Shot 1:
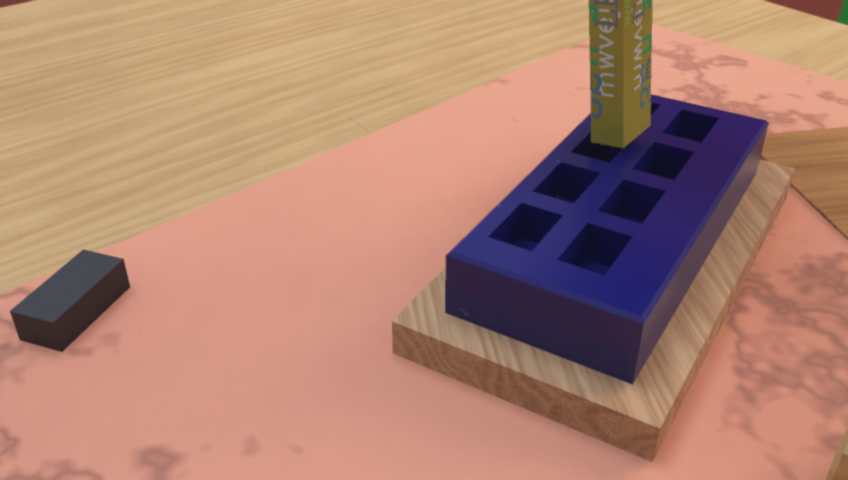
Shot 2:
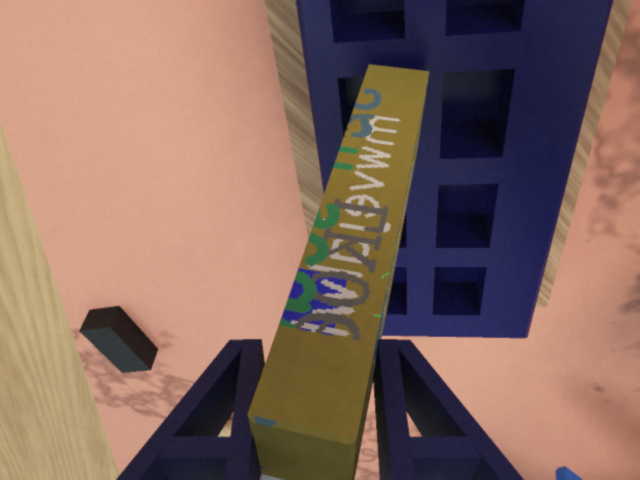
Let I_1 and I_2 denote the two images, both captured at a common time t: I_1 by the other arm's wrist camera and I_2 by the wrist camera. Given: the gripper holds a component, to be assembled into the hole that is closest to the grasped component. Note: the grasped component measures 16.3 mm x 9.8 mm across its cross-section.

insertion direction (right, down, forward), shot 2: [0.10, -0.71, 0.69]
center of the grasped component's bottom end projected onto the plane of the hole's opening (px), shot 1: (620, 142)
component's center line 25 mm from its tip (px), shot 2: (369, 205)
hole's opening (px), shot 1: (602, 144)
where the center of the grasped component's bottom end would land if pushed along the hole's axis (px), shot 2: (394, 102)
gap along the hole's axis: 0.002 m
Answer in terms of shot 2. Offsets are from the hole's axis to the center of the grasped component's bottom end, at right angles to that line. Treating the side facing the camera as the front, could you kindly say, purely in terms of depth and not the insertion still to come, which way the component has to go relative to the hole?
Toward the back
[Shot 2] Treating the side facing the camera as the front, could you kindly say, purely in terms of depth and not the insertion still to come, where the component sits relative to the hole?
In front of it
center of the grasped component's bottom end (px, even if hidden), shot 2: (394, 109)
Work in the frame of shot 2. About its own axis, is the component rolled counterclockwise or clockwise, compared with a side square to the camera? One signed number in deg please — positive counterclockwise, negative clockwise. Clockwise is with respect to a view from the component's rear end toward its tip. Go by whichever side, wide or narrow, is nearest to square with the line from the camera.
7
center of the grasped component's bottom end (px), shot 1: (621, 134)
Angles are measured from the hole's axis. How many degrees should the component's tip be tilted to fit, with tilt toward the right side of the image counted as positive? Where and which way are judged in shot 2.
-8°
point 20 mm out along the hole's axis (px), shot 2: (368, 193)
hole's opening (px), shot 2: (373, 121)
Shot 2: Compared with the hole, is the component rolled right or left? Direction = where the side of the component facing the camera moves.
right
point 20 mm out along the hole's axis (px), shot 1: (610, 78)
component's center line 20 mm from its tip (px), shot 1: (621, 66)
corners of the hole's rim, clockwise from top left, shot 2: (337, 77), (405, 74), (405, 160), (345, 161)
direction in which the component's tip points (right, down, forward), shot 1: [0.12, 0.86, 0.50]
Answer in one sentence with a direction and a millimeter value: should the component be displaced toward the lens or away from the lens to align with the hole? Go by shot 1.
It should be displaced 2 mm toward the lens.
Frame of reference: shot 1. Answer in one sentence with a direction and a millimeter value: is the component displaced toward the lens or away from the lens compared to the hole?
It is displaced 2 mm away from the lens.
